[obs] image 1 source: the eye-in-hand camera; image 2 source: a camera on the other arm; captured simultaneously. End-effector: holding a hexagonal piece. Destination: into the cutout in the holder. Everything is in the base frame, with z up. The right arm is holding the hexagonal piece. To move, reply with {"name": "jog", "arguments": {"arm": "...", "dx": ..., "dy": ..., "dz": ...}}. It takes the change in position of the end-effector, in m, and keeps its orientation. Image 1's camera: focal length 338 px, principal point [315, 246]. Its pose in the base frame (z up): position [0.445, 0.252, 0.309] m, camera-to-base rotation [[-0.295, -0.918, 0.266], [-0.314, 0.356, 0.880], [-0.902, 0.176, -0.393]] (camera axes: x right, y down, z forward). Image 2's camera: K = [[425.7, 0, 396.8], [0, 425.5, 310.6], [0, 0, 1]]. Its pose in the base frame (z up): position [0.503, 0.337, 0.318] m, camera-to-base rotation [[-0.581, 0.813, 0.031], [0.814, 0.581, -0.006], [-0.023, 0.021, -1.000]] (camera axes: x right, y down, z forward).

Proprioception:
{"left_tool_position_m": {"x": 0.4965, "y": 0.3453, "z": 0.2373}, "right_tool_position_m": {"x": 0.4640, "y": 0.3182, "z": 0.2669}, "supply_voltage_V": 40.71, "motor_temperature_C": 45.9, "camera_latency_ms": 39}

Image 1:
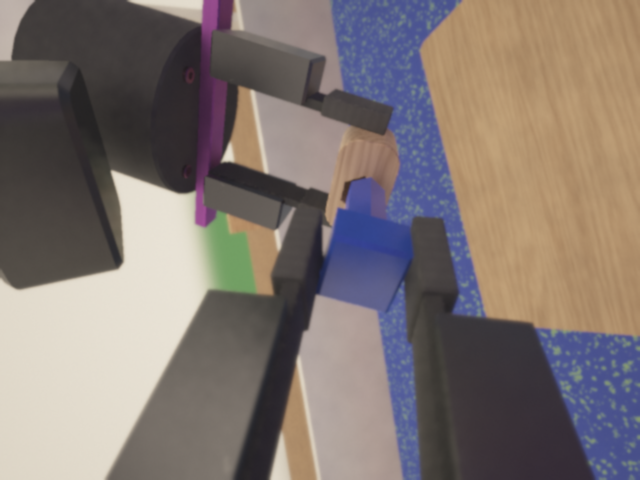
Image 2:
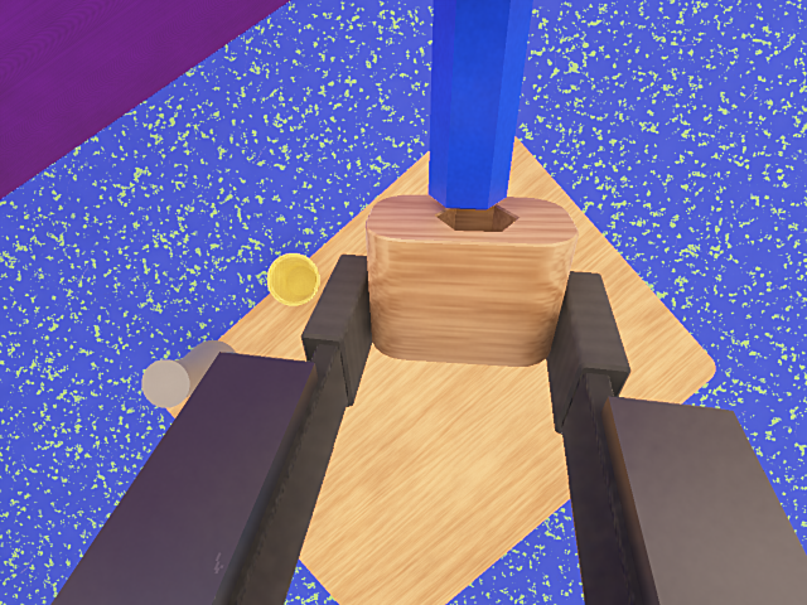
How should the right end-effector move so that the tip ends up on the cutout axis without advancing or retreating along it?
{"name": "jog", "arguments": {"arm": "right", "dx": -0.0002, "dy": 0.0018, "dz": 0.0014}}
